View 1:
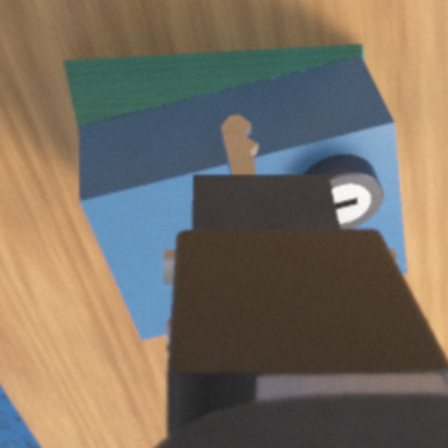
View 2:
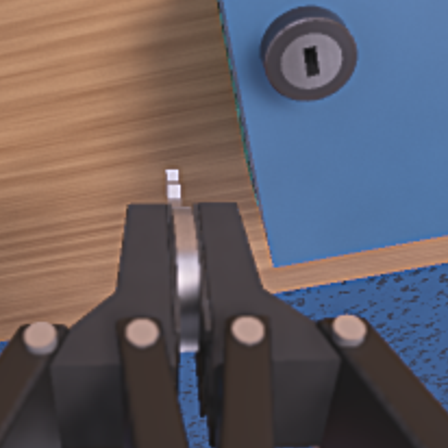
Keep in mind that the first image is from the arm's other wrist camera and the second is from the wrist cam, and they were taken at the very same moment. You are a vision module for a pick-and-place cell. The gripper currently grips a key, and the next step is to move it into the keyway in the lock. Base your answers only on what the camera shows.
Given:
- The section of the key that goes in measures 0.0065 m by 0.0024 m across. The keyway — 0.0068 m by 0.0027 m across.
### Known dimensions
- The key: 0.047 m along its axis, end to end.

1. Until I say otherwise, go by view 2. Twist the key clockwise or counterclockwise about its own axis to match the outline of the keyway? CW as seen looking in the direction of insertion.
counterclockwise

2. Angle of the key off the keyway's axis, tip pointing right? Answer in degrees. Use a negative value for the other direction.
-1

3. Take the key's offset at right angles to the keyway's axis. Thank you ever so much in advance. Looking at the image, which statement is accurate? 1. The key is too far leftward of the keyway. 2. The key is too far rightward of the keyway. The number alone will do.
1

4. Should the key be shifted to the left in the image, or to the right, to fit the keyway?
It should be shifted to the right.

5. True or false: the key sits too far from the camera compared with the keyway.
True
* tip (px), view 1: (234, 119)
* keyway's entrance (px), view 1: (344, 204)
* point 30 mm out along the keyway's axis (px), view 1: (383, 310)
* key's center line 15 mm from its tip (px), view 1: (247, 170)
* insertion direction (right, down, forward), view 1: [-0.15, -0.59, 0.79]
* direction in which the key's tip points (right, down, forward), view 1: [-0.15, -0.60, 0.78]
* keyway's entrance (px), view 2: (311, 61)
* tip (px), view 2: (171, 172)
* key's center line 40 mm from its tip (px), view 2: (185, 299)
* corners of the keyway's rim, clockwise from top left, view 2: (302, 48), (316, 45), (319, 74), (306, 77)
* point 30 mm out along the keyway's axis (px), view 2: (347, 137)
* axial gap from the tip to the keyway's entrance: 0.2 mm
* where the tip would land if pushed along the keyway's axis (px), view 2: (171, 172)
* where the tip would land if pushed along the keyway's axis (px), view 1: (234, 119)

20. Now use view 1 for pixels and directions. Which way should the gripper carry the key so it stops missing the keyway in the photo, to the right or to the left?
It should carry it to the right.
